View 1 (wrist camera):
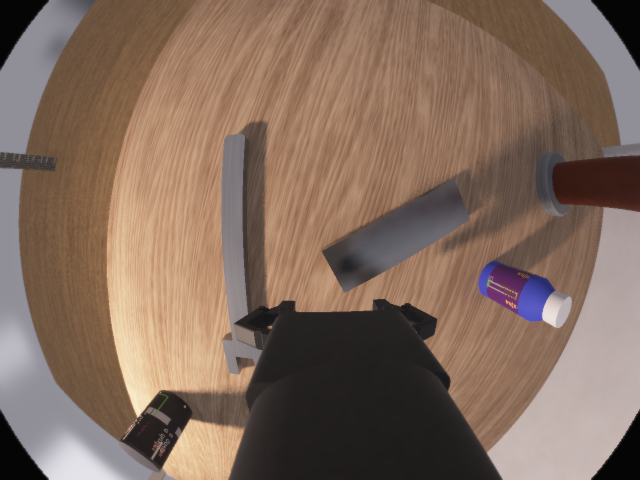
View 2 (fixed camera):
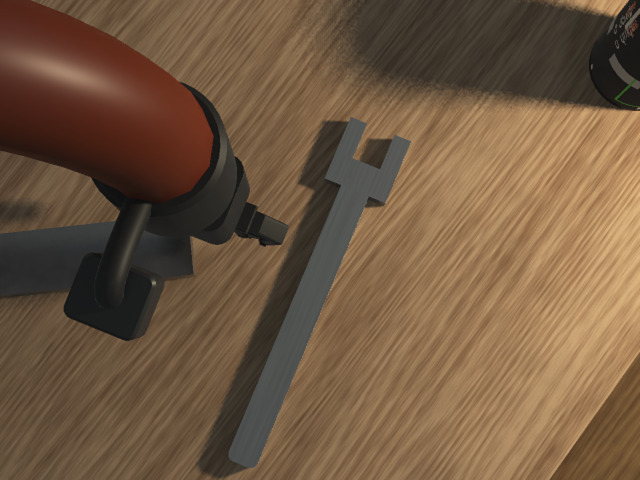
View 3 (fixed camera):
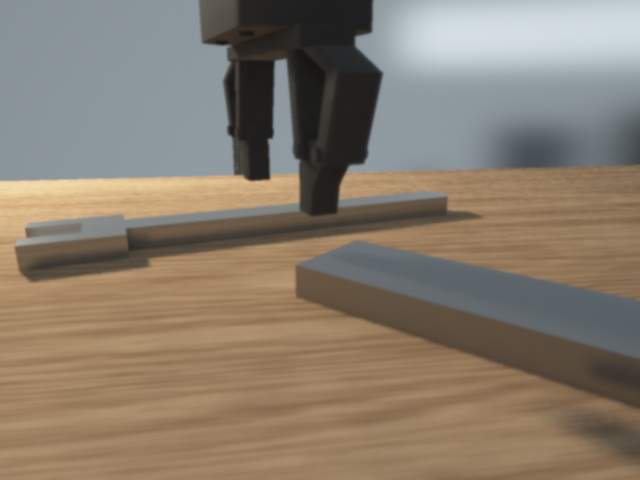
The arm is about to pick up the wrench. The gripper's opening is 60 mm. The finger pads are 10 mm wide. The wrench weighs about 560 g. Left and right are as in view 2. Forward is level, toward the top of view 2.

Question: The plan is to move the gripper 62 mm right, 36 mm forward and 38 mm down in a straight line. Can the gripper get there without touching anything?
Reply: No.
